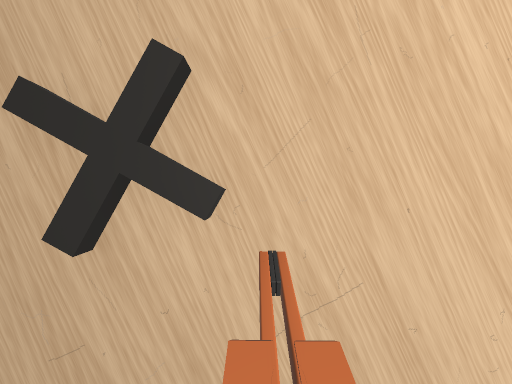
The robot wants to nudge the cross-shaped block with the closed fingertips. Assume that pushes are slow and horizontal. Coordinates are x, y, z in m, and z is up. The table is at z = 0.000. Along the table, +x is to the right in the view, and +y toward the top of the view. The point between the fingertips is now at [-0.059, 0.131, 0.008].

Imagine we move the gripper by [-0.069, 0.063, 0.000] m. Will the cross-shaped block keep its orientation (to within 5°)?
No

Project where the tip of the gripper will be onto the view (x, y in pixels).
[156, 152]
